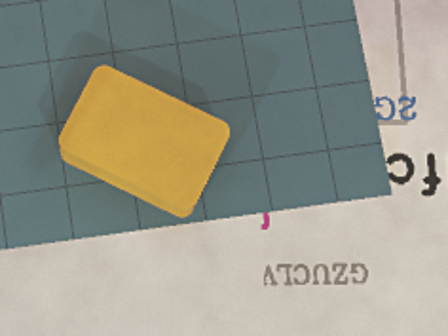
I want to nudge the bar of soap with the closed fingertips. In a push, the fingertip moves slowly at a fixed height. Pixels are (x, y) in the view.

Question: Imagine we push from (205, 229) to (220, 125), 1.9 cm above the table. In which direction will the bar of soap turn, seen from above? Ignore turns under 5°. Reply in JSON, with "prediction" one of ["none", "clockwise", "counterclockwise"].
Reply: {"prediction": "counterclockwise"}
